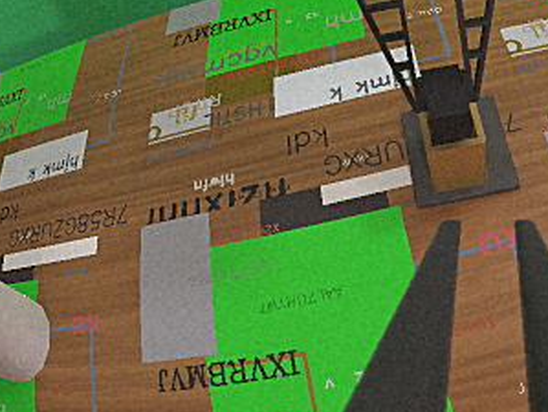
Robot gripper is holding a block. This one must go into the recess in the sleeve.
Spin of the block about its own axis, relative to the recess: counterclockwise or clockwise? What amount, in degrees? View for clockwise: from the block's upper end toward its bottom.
0 deg

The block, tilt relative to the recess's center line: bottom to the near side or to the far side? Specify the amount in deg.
0 deg

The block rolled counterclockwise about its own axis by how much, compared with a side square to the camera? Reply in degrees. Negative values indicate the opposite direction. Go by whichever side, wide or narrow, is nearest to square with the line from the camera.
5

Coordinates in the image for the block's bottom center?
(447, 116)

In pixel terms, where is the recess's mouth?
(448, 114)

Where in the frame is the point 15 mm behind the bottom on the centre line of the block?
(445, 100)

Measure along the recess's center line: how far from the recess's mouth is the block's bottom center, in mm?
0 mm

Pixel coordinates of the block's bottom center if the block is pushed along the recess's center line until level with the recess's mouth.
(447, 116)
